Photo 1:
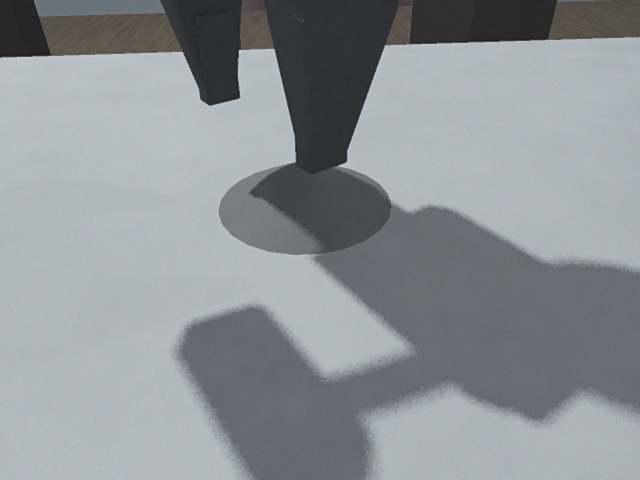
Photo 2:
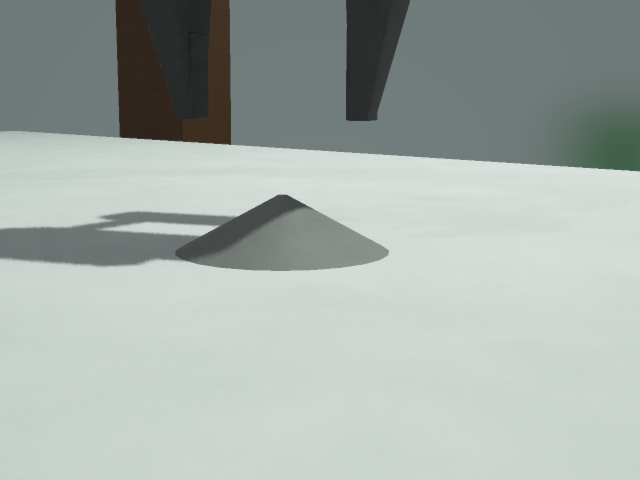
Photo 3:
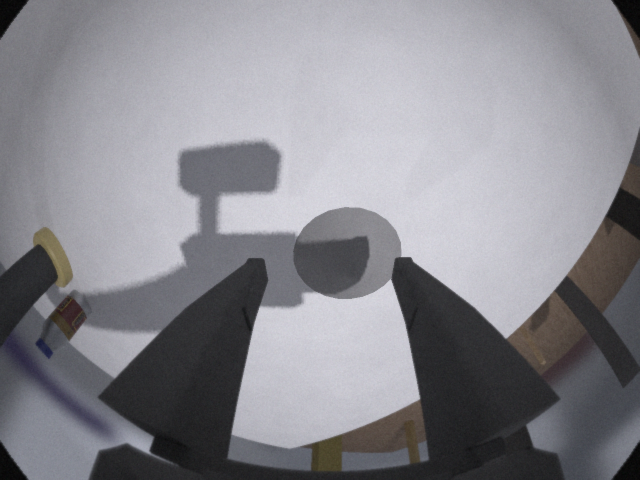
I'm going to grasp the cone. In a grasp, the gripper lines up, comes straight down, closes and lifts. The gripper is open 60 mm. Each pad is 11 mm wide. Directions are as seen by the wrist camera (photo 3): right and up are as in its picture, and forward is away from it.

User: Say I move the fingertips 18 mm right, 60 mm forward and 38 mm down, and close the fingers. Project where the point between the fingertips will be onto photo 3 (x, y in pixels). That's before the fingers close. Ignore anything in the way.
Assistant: (350, 310)

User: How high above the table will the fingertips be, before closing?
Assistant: 11 mm

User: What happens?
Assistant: The fingers miss it, and close on air.

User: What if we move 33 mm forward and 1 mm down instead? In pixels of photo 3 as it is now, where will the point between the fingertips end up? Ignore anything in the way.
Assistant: (327, 264)

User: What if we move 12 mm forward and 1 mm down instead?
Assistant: (329, 269)

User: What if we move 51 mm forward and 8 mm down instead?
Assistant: (326, 271)

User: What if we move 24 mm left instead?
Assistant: (277, 269)
